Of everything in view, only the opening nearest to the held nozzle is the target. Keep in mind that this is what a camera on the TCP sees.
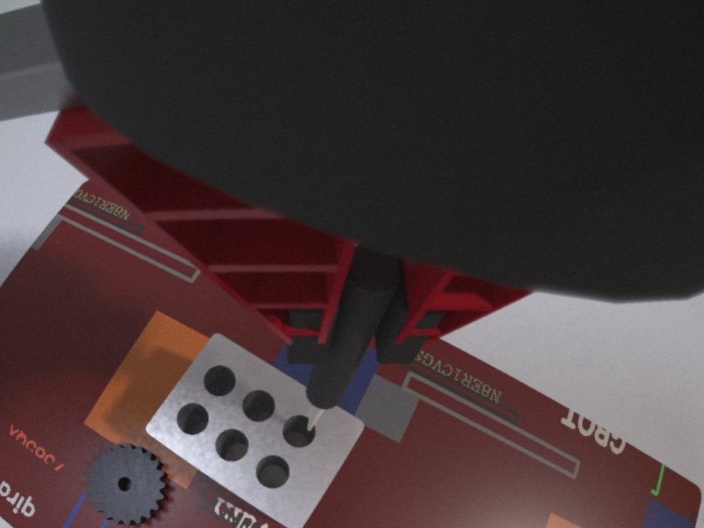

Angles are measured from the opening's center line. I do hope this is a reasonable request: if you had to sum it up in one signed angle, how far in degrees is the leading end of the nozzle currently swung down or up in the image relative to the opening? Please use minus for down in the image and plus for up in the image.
-6°

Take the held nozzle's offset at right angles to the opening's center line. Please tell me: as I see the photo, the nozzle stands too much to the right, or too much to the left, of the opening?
Too much to the right

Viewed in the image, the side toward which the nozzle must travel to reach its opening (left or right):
Left

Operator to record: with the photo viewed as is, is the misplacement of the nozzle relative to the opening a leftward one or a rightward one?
Rightward

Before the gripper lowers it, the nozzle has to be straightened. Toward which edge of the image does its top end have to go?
Left
